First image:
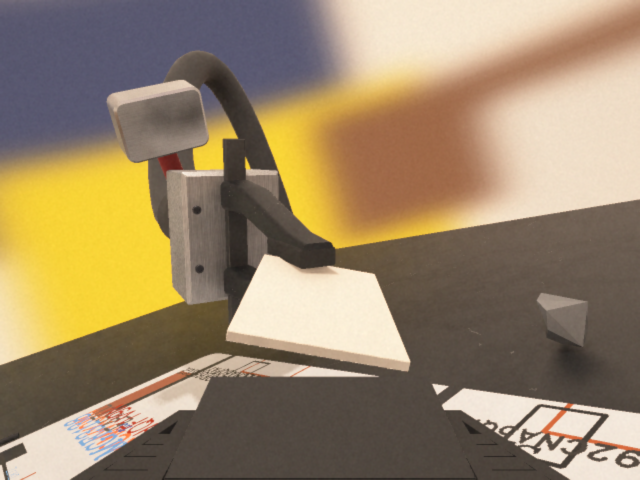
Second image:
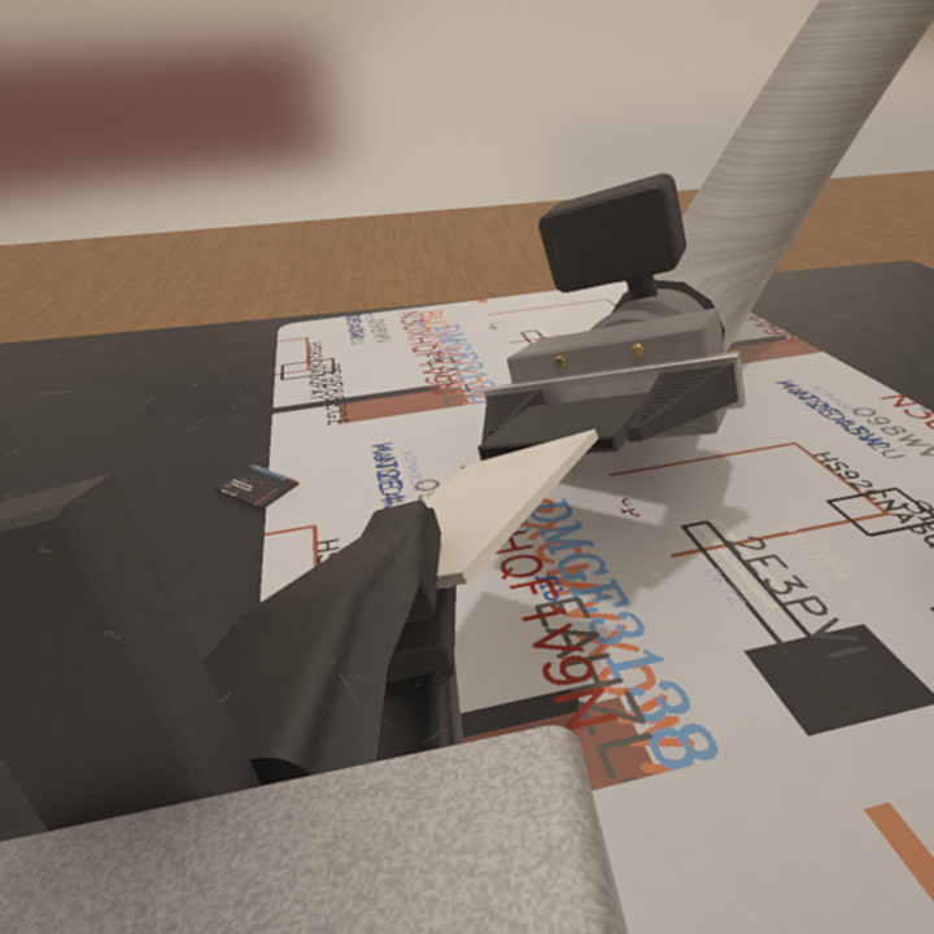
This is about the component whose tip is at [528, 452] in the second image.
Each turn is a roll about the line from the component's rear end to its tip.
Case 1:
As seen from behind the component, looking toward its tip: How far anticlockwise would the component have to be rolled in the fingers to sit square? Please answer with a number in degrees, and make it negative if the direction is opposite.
-10

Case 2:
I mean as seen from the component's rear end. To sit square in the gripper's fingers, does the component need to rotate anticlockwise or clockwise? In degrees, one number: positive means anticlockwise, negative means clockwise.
-10

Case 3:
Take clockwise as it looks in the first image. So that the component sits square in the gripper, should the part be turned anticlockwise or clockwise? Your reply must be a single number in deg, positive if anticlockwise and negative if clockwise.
10

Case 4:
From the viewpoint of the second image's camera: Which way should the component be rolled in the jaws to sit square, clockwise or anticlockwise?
Clockwise

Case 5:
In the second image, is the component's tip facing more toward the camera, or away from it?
Away
